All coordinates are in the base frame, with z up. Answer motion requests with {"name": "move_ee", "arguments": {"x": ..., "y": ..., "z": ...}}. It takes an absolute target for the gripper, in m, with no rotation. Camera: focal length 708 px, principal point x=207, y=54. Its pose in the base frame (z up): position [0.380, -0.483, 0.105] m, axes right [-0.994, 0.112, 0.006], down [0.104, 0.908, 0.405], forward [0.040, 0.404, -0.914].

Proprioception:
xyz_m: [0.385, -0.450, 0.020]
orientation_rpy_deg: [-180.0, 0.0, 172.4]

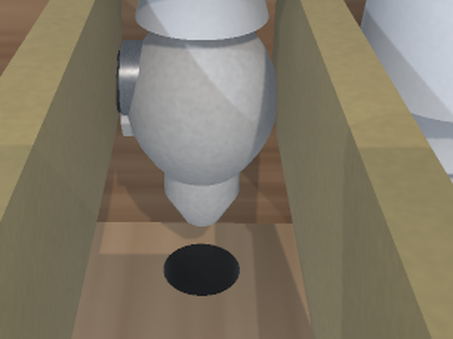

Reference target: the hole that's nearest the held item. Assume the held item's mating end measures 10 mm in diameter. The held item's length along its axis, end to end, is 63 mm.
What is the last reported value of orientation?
[-180.0, 0.0, 172.4]
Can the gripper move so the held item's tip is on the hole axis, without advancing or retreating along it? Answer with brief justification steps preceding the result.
Now at [0.385, -0.450, 0.020]
Move by [0.000, 0.000, -0.002]
x: 0.385 + 0.000 = 0.385
y: -0.450 + 0.000 = -0.450
z: 0.020 - 0.002 = 0.018
Answer: {"name": "move_ee", "arguments": {"x": 0.385, "y": -0.450, "z": 0.018}}
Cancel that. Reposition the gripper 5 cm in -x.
{"name": "move_ee", "arguments": {"x": 0.335, "y": -0.450, "z": 0.020}}
